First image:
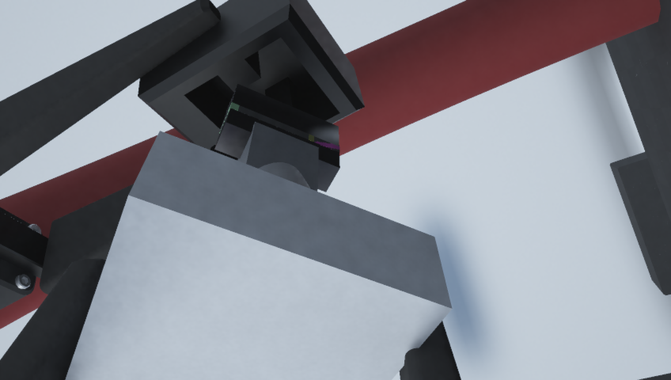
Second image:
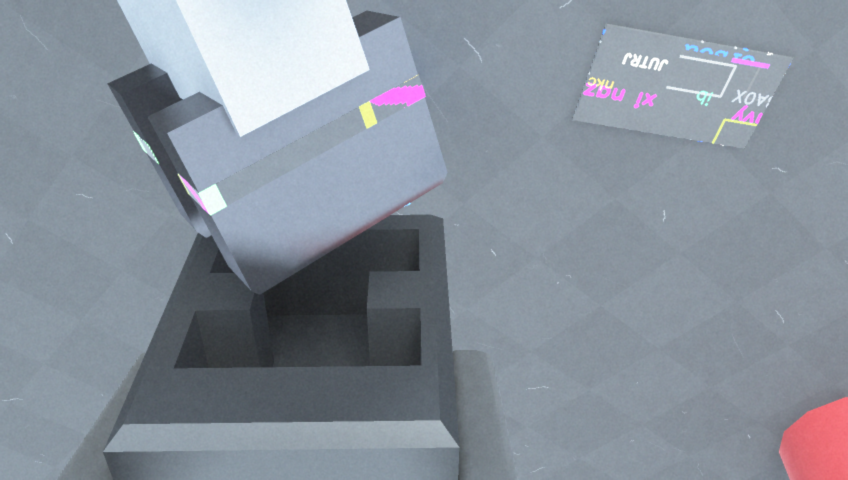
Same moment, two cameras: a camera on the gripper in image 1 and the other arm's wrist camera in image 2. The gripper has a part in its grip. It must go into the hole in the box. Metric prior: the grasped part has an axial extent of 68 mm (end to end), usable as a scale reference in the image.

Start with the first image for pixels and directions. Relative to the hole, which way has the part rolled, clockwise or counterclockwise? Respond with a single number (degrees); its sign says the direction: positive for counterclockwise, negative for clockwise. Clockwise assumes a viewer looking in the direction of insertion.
33.5
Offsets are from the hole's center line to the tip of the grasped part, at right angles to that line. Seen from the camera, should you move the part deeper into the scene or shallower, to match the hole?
Shallower
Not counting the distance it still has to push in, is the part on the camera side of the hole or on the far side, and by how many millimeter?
On the far side, 1.2 mm.
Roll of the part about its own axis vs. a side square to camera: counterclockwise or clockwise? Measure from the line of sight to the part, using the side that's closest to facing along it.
Clockwise
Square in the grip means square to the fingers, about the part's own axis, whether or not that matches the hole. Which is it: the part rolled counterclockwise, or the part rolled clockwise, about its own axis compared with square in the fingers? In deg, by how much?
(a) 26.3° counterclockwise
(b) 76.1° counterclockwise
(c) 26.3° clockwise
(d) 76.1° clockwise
c
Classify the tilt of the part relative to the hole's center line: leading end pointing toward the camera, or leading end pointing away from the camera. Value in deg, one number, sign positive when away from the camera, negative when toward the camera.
14.0
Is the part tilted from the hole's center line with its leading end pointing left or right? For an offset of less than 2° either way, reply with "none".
Right
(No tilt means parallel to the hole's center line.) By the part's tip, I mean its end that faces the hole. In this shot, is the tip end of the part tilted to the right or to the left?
It's tilted to the right.
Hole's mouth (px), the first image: [265, 104]
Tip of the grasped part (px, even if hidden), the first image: [269, 145]
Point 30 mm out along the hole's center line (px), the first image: [274, 190]
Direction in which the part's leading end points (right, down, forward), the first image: [-0.01, -0.57, 0.82]
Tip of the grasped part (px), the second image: [309, 202]
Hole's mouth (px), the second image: [311, 290]
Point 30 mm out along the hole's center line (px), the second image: [288, 77]
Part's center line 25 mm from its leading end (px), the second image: [222, 5]
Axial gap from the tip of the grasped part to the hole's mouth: 14.1 mm
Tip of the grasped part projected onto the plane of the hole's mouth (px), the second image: [318, 293]
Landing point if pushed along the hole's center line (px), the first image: [265, 108]
